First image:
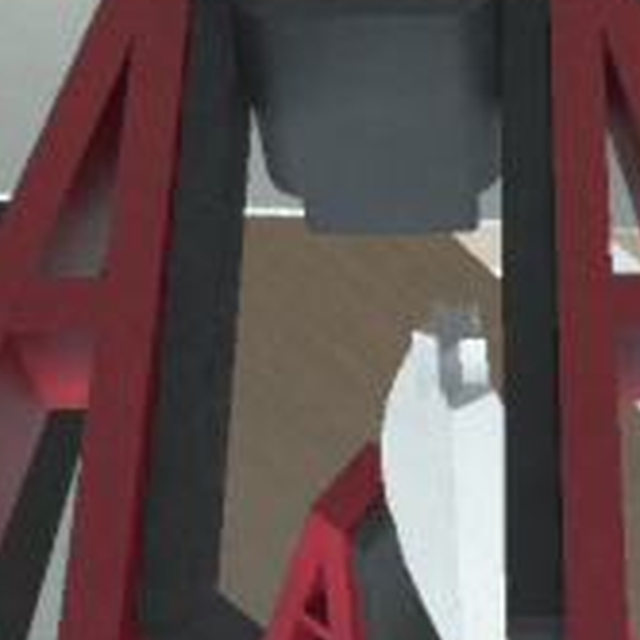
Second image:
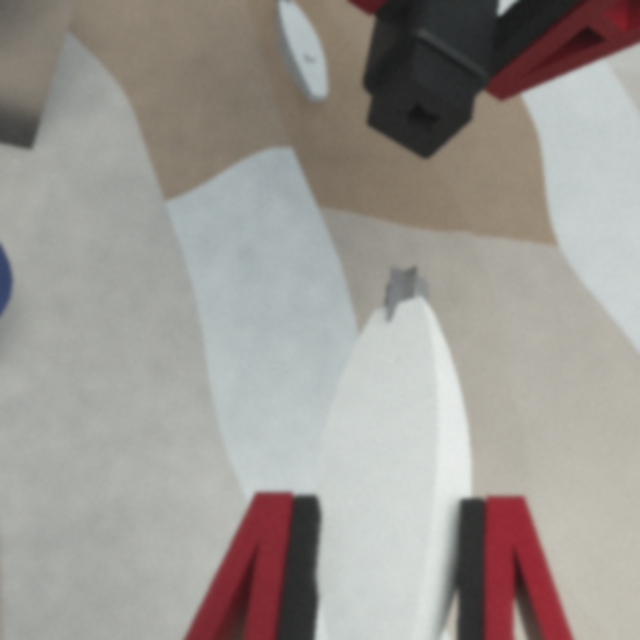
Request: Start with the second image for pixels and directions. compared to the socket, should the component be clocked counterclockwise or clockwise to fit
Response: counterclockwise

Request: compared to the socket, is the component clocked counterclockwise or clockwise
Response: clockwise

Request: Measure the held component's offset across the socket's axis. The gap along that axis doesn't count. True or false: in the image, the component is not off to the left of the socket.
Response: True

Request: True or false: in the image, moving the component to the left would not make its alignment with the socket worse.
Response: True

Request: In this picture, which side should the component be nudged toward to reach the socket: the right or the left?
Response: It should be nudged toward the left.

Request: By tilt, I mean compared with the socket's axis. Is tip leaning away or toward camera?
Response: away

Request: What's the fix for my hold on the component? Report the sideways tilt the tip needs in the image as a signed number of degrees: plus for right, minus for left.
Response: 3.9°

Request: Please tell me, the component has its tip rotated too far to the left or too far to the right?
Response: Too far to the left.

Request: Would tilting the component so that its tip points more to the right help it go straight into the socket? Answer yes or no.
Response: yes

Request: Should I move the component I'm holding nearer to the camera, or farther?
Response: I should move it nearer.

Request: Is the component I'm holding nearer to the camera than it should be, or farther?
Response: It's farther than it should be.

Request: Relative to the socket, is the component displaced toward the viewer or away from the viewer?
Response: Away from the viewer
